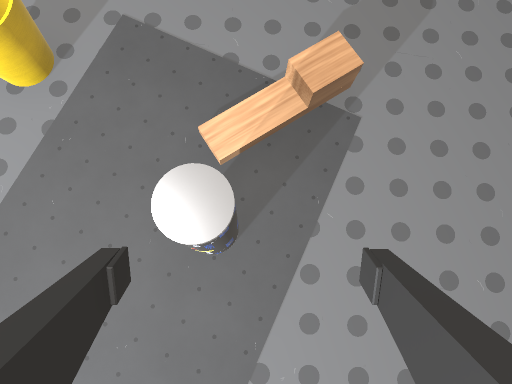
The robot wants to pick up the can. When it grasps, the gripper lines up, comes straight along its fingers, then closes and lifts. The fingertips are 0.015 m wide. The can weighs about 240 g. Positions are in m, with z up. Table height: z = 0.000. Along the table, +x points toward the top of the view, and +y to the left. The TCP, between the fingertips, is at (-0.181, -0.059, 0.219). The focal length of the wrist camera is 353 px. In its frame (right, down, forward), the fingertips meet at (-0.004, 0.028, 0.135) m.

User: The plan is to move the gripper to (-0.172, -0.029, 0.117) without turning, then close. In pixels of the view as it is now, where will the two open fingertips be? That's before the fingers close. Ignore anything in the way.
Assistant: (134, 252) and (267, 253)

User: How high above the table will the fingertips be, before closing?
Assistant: 0.117 m

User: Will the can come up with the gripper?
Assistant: No

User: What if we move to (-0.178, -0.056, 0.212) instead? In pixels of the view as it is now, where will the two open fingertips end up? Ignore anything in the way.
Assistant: (128, 254) and (347, 255)

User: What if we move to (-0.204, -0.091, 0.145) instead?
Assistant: (225, 307) and (378, 307)
